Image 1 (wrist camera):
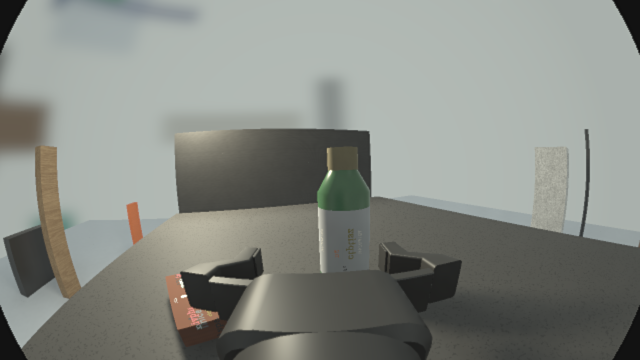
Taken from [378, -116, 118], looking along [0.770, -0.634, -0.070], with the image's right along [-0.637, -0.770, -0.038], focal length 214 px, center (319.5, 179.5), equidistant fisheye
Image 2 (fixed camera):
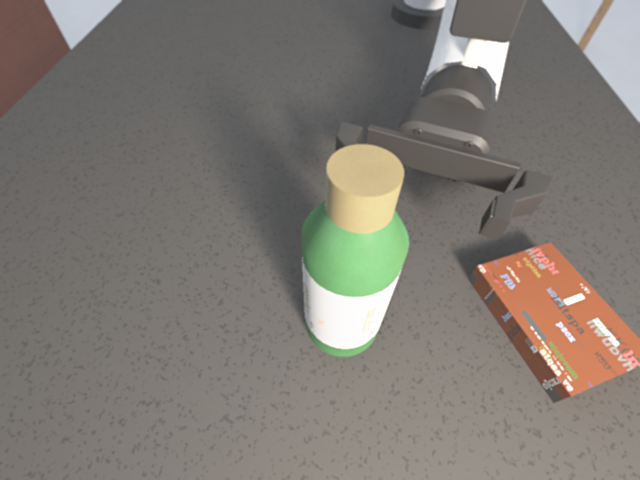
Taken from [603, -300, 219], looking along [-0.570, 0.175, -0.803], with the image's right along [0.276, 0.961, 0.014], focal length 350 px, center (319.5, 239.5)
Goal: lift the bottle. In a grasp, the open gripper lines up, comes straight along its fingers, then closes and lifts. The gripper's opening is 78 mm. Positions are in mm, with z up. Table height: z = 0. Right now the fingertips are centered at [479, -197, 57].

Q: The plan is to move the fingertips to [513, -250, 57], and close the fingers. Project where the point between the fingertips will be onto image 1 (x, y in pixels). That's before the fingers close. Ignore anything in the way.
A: [341, 231]

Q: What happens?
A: It's held firmly, and lifts cleanly.

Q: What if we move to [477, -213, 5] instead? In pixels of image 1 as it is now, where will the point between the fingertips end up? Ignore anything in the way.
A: [340, 310]

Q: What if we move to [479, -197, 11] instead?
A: [322, 313]

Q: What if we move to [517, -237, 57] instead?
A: [328, 233]

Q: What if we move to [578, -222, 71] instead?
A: [278, 210]

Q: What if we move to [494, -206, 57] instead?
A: [317, 249]

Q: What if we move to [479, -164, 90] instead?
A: [271, 220]

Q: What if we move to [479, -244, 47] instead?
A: [365, 251]

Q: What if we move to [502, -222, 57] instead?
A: [326, 241]
